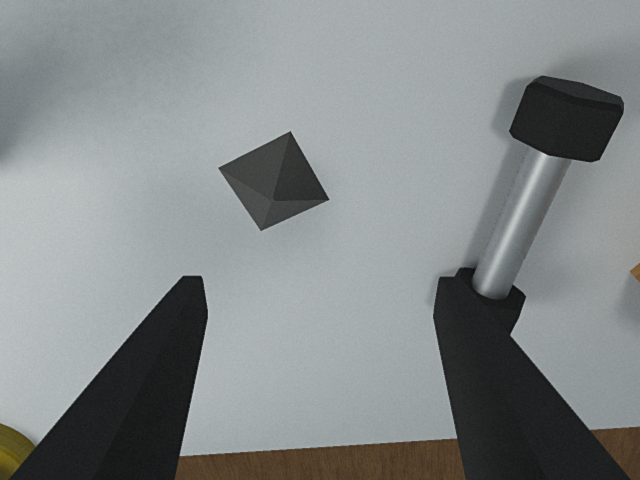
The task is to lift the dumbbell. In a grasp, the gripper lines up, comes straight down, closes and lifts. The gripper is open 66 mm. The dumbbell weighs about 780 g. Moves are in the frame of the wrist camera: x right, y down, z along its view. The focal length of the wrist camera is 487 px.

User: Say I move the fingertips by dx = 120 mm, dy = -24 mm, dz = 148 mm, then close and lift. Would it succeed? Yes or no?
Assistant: No
